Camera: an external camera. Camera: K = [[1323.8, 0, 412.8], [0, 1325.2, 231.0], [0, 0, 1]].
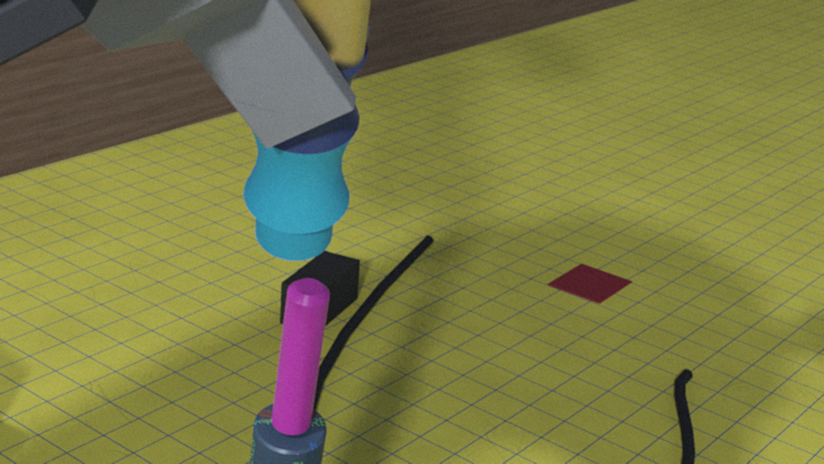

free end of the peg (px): (309, 286)
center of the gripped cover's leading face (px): (293, 232)
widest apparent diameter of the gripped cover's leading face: 77 px
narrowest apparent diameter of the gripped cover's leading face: 56 px
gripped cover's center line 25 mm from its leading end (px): (301, 142)
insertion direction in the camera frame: [-0.15, 0.79, 0.59]
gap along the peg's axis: 13.0 mm
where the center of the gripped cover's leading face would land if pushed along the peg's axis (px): (287, 282)
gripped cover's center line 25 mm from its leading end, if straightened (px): (306, 128)

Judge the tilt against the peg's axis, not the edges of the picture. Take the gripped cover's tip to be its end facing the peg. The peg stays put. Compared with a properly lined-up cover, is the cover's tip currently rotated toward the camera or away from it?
The tip is rotated 10° away from the camera.

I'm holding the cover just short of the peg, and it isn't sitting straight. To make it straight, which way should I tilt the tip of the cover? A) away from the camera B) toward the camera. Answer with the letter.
B

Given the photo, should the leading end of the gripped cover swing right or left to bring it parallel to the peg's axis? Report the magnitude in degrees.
1° left

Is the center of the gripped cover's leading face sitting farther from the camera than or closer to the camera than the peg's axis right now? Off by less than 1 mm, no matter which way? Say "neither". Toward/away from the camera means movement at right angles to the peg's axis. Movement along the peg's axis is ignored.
neither

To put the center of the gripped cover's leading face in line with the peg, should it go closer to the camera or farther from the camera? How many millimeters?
0.4 mm closer

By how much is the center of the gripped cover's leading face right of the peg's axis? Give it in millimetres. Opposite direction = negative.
-4.6

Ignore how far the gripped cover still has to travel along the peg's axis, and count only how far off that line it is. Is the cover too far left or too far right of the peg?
left
